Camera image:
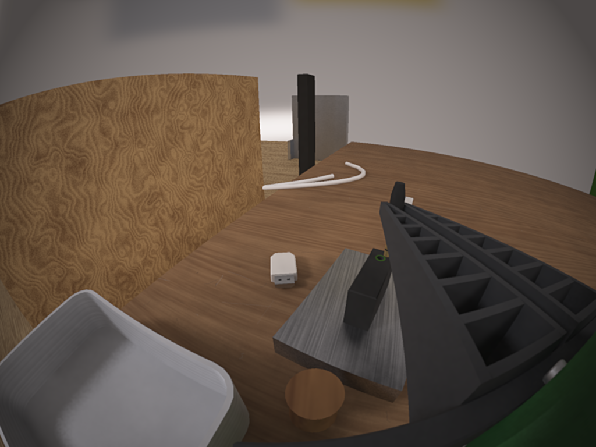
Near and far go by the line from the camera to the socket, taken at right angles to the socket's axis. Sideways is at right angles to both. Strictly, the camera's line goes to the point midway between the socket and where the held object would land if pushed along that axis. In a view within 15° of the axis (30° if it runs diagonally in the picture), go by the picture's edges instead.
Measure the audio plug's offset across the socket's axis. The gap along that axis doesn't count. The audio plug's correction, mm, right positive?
-3.2 mm

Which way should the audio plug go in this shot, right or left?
It should go left.

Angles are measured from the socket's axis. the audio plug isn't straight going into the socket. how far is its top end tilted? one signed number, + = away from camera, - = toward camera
+4°

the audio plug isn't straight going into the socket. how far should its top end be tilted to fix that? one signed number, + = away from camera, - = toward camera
-4°

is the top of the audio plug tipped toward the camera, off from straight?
no
